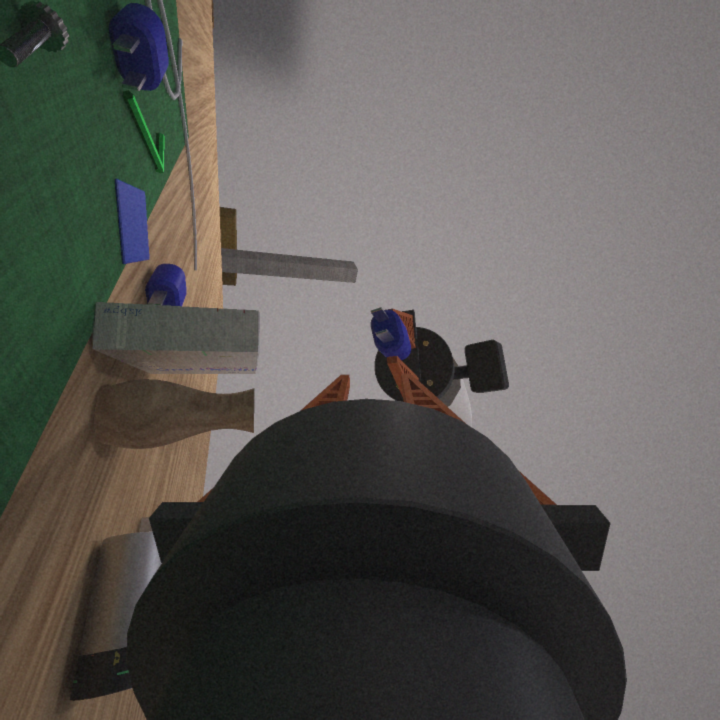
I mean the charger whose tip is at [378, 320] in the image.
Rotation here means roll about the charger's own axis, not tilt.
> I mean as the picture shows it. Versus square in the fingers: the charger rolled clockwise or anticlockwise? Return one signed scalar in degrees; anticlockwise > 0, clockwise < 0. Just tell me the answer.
9.0
